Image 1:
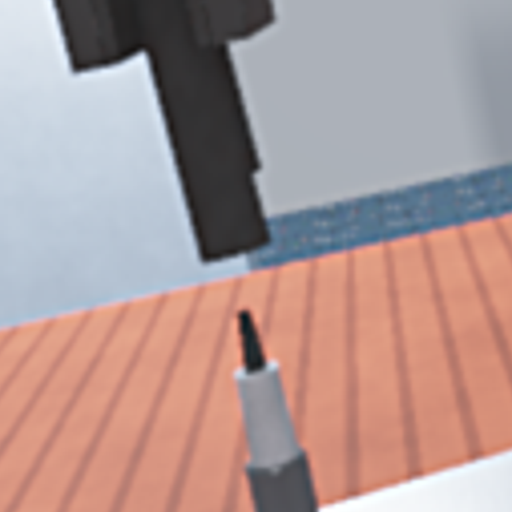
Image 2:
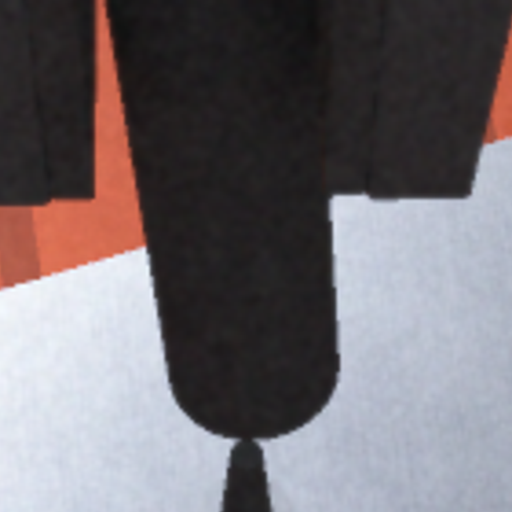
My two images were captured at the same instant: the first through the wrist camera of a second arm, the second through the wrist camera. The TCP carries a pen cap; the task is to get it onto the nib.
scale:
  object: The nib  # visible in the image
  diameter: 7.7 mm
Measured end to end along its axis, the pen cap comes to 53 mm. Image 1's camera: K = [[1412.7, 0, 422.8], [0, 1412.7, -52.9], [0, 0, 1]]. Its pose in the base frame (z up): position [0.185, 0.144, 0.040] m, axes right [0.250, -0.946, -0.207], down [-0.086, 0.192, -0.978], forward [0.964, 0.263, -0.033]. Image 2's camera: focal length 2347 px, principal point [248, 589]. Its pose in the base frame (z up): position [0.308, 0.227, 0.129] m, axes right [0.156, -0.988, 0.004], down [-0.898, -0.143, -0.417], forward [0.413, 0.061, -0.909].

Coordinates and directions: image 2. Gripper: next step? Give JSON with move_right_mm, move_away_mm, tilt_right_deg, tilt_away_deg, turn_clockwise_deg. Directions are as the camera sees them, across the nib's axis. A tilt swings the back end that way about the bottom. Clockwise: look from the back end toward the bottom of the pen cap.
{"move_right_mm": -0.4, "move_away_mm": -1.6, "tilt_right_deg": 4, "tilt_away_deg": -4, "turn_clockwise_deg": 0}
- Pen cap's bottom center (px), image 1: [236, 252]
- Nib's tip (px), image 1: [243, 310]
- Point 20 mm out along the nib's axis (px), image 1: [216, 185]
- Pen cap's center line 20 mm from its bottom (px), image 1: [203, 128]
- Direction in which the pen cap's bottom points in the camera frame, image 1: [0.27, 0.96, -0.05]
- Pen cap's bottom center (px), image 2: [254, 370]
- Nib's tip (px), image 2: [246, 454]
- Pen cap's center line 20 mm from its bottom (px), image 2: [232, 179]
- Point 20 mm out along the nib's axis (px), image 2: [247, 301]
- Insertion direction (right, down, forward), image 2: [0.00, 0.42, 0.91]
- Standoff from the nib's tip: 8.7 mm
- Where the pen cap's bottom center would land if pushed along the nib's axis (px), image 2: [253, 433]
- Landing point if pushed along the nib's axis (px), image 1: [248, 306]
